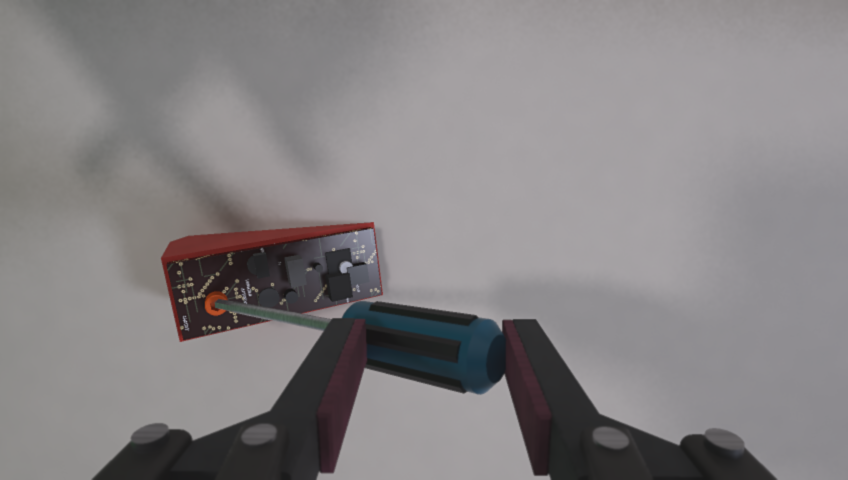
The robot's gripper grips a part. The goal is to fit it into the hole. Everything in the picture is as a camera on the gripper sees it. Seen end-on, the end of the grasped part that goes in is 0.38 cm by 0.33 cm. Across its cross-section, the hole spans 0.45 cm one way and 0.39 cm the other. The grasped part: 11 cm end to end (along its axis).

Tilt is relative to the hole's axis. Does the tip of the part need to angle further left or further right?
Further right
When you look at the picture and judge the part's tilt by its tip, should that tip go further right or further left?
The tip should go further right.
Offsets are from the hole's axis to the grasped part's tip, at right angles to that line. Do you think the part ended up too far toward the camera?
Yes
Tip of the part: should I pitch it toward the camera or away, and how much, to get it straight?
Toward, 6.6°
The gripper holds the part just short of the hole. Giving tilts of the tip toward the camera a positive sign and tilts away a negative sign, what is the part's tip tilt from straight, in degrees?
-6.6°
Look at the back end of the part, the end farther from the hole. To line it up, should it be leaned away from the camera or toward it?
Away
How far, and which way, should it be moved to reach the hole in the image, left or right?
0.8 mm left
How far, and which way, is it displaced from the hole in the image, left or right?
0.8 mm right
